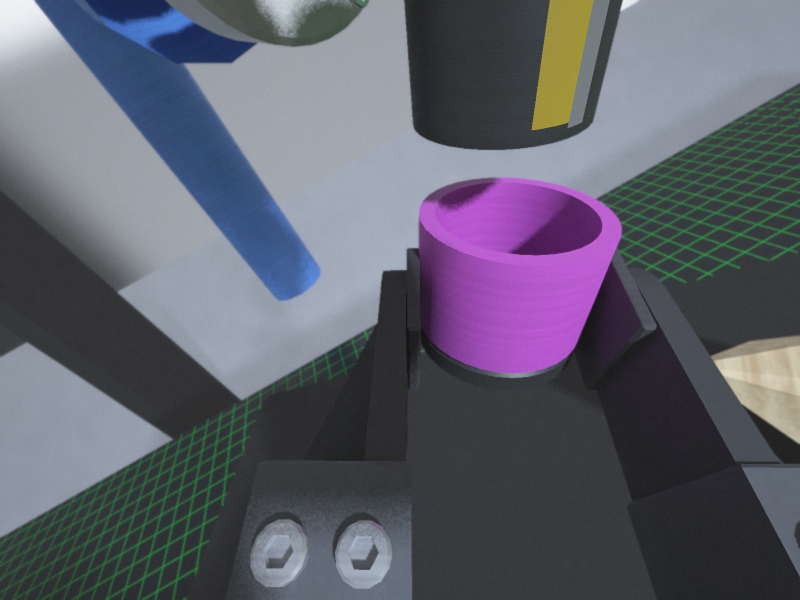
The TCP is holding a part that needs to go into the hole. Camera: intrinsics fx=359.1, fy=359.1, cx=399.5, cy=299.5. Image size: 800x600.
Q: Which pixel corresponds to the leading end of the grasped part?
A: (498, 119)

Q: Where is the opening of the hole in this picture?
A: (514, 212)

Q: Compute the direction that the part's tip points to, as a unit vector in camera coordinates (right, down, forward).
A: [0.10, 0.73, 0.67]

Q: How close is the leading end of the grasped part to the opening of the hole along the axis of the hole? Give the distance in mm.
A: 14 mm

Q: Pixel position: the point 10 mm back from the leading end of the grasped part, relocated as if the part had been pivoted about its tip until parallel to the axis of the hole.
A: (509, 37)

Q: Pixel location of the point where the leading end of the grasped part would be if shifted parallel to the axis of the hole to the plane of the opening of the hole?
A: (486, 204)

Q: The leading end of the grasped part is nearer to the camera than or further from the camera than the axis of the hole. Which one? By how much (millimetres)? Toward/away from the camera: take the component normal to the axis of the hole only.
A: further, 2 mm

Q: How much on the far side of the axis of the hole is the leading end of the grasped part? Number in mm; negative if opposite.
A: 2

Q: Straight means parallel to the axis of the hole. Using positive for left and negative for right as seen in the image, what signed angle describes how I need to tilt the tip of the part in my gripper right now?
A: 3°

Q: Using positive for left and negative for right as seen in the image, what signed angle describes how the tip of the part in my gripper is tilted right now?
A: -3°

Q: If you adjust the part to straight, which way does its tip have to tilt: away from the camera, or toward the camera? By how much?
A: Toward the camera, 4 degrees

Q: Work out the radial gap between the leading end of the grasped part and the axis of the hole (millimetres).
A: 5 mm
